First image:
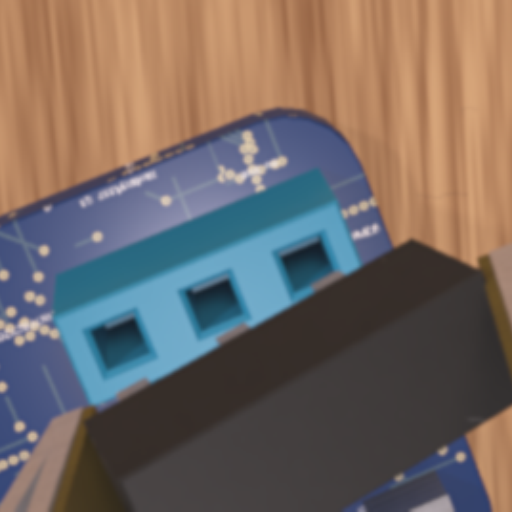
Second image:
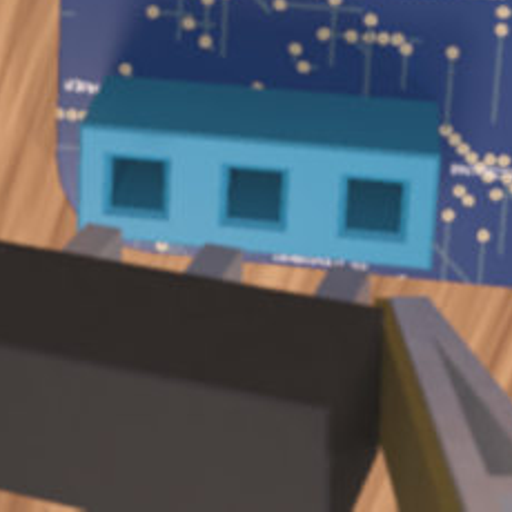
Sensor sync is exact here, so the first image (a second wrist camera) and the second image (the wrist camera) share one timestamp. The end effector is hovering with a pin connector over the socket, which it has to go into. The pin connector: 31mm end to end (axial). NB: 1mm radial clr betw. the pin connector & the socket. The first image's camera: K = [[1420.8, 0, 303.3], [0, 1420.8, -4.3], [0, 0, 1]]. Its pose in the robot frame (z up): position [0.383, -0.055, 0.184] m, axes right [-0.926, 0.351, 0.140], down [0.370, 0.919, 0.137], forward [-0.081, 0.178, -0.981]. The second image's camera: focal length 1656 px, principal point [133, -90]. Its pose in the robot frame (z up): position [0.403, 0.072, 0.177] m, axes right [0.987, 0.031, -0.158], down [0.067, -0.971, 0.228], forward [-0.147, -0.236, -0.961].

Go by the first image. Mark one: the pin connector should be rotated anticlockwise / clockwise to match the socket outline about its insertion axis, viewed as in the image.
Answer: clockwise
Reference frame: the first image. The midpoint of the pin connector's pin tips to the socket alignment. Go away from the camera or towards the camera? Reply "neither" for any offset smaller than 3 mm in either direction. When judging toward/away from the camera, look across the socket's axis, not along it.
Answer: neither
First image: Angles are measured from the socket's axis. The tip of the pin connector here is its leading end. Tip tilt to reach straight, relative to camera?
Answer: 4° toward the camera.
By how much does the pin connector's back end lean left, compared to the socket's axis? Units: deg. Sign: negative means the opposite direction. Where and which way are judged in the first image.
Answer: -12
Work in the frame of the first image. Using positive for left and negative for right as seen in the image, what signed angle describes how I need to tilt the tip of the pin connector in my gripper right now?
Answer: -12°
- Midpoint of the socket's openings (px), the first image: [214, 304]
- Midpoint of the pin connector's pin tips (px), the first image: [236, 344]
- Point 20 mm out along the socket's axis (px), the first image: [229, 371]
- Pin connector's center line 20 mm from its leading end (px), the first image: [295, 398]
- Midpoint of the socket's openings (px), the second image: [253, 197]
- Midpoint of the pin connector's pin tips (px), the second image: [224, 263]
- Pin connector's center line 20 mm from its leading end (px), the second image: [145, 368]
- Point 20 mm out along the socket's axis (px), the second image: [233, 285]
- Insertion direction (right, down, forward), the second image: [0.16, -0.23, 0.96]
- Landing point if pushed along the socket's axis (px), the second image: [239, 199]
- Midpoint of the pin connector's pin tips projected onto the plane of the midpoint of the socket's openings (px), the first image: [224, 297]
